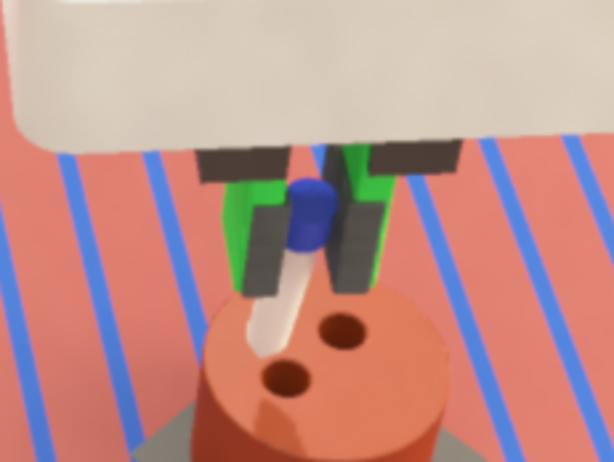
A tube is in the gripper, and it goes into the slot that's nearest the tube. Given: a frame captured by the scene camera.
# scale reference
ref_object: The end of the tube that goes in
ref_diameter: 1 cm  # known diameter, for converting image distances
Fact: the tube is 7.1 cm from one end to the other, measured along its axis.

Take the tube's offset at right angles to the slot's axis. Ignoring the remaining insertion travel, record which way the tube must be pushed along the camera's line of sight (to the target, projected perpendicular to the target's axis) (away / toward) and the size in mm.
Away, 2.0 mm

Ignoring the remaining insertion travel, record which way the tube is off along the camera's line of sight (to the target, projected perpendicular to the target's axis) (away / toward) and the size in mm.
Toward, 2.0 mm

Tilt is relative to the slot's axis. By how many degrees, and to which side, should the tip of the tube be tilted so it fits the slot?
4° to the right

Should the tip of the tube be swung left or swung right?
It should be swung right.

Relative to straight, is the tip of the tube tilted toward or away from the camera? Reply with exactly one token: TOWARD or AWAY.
AWAY

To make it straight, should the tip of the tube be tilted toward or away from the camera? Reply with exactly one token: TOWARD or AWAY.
TOWARD
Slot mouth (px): (286, 377)
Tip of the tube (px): (261, 353)
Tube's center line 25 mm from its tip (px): (277, 303)
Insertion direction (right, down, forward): [0.03, 0.65, 0.76]
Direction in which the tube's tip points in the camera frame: [0.00, 0.50, 0.87]
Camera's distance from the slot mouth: 61.2 cm
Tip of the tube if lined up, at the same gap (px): (290, 351)
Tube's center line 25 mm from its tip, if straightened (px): (272, 287)
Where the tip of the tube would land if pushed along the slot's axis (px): (257, 379)
